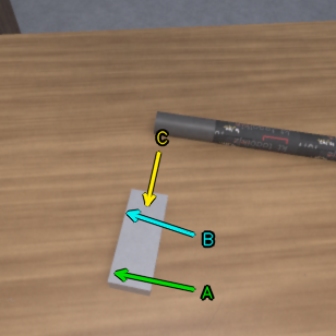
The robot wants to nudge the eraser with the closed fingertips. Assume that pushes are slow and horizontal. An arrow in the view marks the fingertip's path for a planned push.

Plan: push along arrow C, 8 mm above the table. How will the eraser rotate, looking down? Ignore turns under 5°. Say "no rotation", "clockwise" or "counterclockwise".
no rotation
